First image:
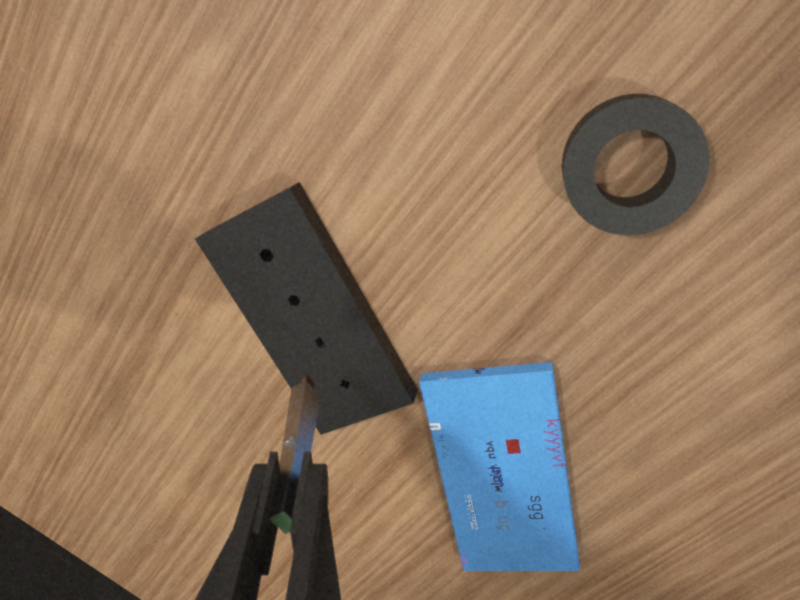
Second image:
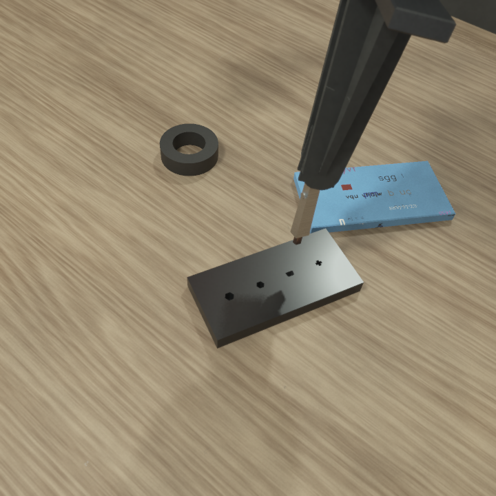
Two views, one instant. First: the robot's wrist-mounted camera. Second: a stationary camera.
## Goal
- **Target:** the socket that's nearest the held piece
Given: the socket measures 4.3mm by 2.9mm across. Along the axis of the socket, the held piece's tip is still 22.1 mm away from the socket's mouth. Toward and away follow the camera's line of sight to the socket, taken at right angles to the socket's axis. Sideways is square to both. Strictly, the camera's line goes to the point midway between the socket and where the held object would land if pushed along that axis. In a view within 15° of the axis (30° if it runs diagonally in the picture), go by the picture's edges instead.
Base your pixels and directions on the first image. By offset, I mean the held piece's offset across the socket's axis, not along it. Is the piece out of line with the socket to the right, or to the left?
right

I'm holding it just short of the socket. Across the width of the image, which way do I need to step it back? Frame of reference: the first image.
To the left.

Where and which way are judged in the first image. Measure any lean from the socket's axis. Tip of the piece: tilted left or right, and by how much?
Left by 13.9°

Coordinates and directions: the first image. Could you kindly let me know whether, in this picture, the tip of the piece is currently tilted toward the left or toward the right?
The tip is tilted toward the left.

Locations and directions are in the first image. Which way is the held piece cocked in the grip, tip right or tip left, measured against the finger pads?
left
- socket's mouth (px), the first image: (320, 343)
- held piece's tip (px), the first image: (308, 380)
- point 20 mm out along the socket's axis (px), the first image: (299, 373)
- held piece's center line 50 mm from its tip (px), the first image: (286, 511)
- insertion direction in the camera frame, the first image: [0.20, -0.41, 0.89]
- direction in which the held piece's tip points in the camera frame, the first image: [-0.03, -0.49, 0.87]
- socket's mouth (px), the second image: (290, 273)
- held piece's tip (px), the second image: (297, 242)
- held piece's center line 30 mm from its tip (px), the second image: (310, 192)
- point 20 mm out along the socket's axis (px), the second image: (294, 250)
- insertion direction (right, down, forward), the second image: [-0.05, 0.60, 0.80]
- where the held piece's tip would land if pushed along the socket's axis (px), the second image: (291, 268)
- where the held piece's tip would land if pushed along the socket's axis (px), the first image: (330, 346)

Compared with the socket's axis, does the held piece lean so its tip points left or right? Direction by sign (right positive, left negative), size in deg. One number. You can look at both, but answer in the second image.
-2.7

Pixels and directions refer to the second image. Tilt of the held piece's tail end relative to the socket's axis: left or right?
right
